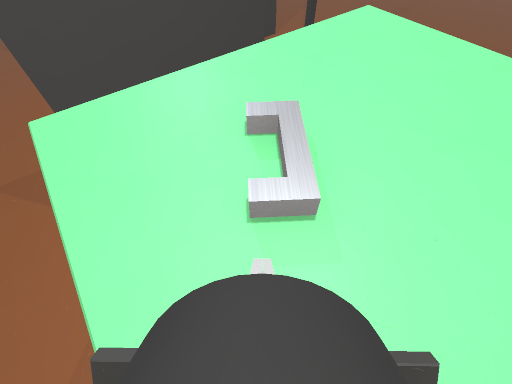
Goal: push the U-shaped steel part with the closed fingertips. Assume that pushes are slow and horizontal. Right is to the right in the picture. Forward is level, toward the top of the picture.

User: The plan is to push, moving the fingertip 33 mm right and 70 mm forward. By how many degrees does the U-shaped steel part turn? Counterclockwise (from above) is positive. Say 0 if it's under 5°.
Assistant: 9

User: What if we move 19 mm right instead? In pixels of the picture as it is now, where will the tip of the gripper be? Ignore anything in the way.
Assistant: (292, 265)
